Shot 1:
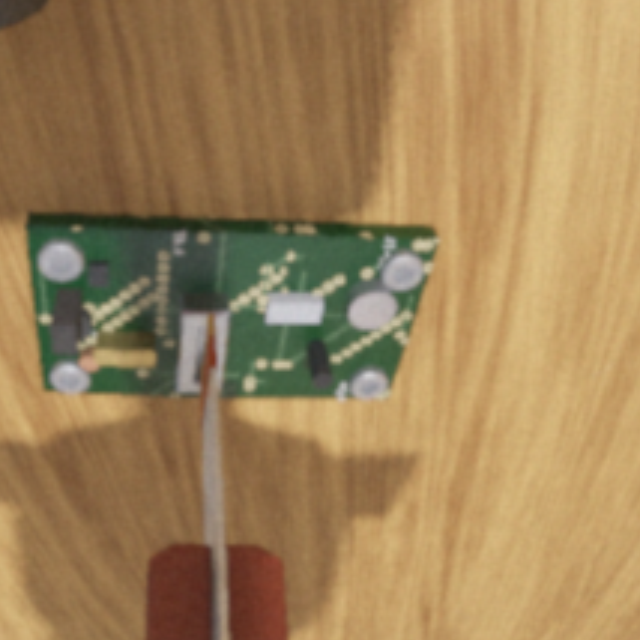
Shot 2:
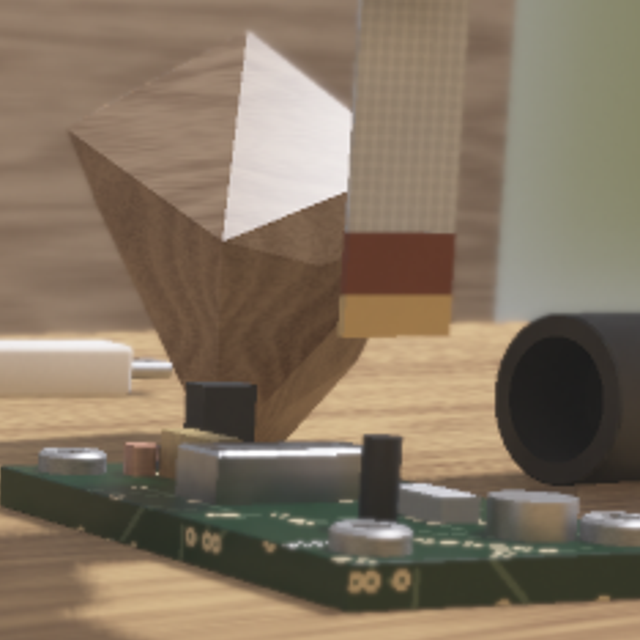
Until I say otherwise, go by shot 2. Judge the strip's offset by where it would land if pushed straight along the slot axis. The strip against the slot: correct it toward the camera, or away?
toward the camera
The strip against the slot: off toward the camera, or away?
away
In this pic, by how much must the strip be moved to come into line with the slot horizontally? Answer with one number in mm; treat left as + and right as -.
+10 mm
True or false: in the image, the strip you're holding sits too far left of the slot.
False
